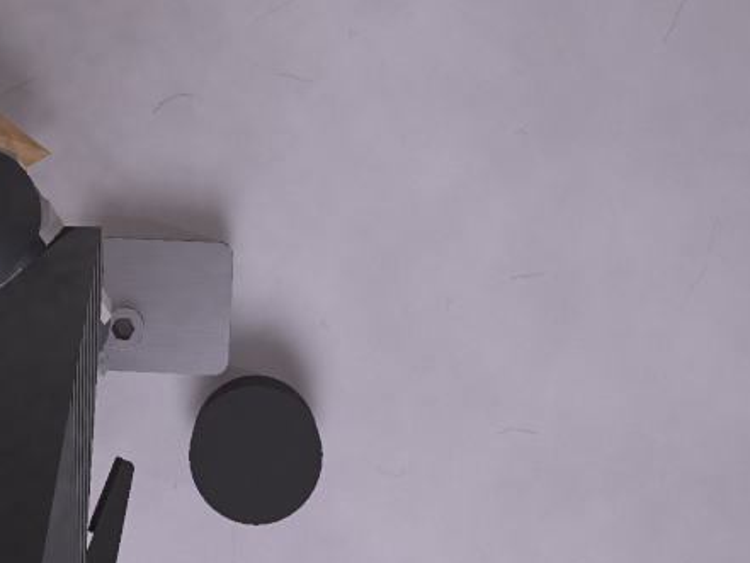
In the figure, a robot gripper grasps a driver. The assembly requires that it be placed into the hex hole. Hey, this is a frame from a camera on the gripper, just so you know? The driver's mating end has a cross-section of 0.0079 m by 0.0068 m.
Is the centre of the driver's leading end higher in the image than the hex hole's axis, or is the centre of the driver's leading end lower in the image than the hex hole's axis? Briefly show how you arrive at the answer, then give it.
Leading end at (97, 364), hex hole at (122, 328)
Gap along the axis ≈ 43.3 mm
Pushed straight in, it lands at (122, 341)
Its miss has a component of 12.6 px down in the image
Scale that way ≈ 3.04 px/mm
Offset = 12.6 / 3.04 = 4.1 mm
=> lower
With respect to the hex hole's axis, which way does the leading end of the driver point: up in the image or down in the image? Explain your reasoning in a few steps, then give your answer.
Leading end at (97, 364)
50 mm back along its center line: (61, 326)
If it were straight, that would be at (55, 406)
The difference has a component of 77.1 px up in the image
At about 4.59 px/mm, that's 77.1 / 4.59 = 16.8 mm
Its back end leans asin(16.8 / 50) = 20° that way, so its leading end points down in the image
=> down
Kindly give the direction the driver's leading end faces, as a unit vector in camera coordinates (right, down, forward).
[0.00, 0.44, 0.90]
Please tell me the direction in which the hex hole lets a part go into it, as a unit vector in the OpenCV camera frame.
[0.01, 0.11, 0.99]
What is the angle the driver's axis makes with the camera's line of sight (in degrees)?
14 degrees
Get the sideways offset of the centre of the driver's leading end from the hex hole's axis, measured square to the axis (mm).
4.2 mm
